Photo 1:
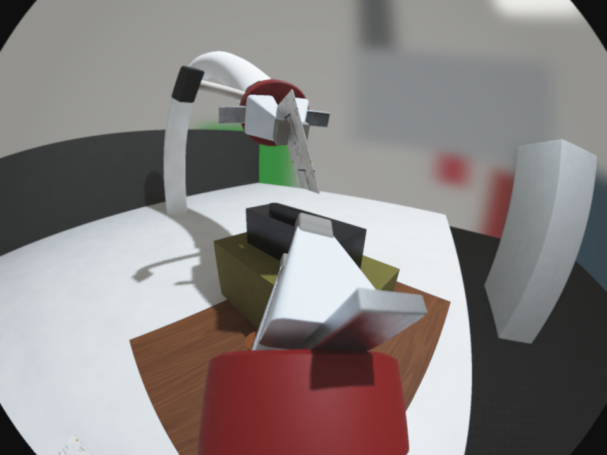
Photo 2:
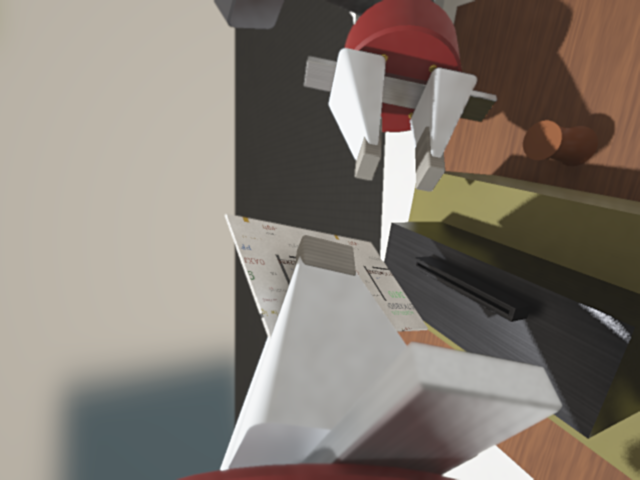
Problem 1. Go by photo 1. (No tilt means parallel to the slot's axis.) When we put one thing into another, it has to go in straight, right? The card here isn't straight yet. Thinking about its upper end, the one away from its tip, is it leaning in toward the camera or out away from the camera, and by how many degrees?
In toward the camera, 2.1 degrees.

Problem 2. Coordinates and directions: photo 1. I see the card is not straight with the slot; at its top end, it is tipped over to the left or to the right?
It is tipped to the left.

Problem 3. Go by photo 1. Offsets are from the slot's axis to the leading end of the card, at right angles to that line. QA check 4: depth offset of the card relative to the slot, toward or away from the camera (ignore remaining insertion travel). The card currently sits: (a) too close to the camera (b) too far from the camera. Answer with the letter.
a

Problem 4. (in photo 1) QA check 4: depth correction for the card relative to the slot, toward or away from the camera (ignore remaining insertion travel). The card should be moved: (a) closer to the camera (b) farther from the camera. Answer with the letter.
b

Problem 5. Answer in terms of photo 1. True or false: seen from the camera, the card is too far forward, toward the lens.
True

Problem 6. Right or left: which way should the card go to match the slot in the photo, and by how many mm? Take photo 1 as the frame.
Left, 16.5 mm

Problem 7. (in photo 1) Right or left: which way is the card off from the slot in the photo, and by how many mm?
Right, 16.5 mm
